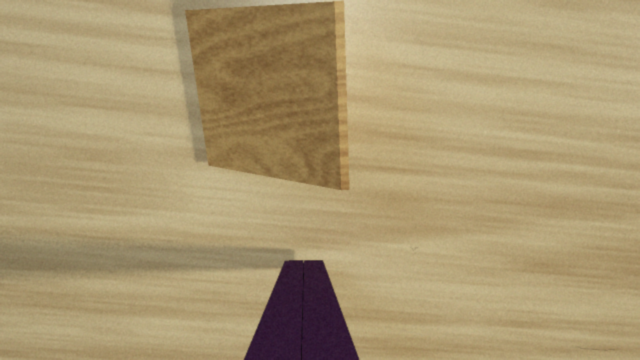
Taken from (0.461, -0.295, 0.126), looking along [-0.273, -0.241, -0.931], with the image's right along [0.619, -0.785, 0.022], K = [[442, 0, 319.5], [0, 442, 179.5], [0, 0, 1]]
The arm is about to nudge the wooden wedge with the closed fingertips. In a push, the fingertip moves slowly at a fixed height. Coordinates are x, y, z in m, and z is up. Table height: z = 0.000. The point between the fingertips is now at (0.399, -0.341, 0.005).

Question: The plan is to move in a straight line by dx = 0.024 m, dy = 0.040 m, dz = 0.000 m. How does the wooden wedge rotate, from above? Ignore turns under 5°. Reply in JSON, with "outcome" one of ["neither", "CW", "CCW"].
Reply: {"outcome": "CW"}

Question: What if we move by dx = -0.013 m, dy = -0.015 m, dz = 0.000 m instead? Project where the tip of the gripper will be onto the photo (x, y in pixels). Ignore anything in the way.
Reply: (315, 317)
